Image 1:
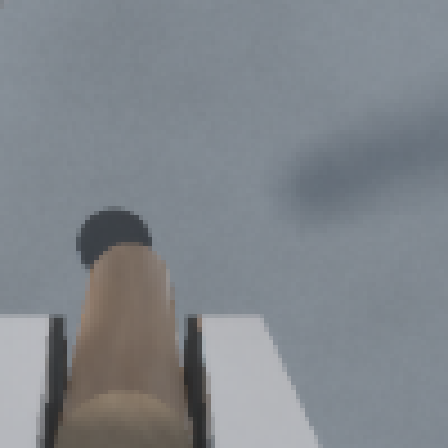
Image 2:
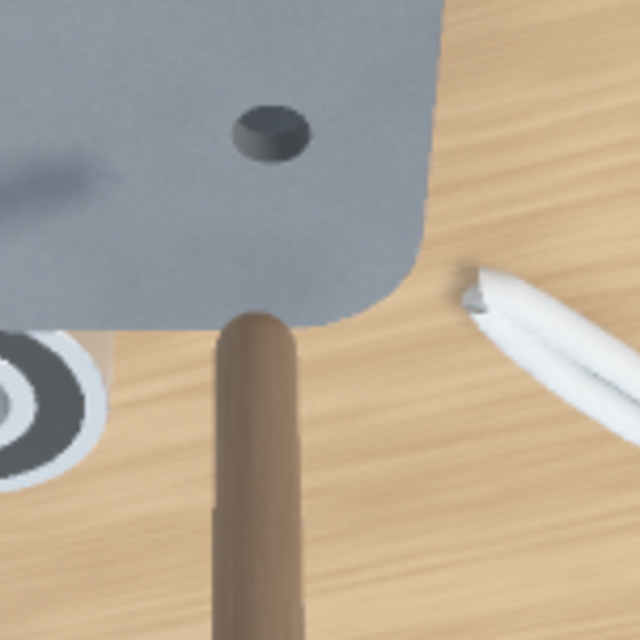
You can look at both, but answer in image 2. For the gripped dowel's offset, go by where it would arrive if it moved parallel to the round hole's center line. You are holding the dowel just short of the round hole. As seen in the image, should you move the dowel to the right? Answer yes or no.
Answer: Yes
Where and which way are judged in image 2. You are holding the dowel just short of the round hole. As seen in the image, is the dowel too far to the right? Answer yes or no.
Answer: No
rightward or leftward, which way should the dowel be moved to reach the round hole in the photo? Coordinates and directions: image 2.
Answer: rightward
